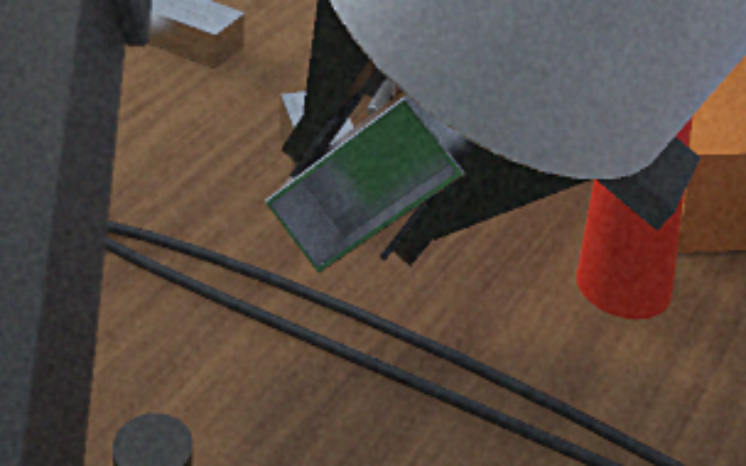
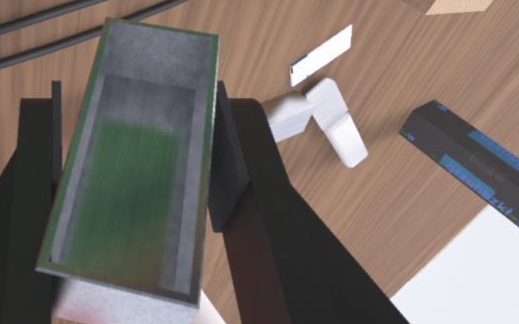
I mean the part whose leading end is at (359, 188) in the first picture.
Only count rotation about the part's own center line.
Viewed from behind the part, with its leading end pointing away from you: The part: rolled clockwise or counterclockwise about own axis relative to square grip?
counterclockwise
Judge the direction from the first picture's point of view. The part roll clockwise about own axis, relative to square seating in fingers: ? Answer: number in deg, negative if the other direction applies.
14
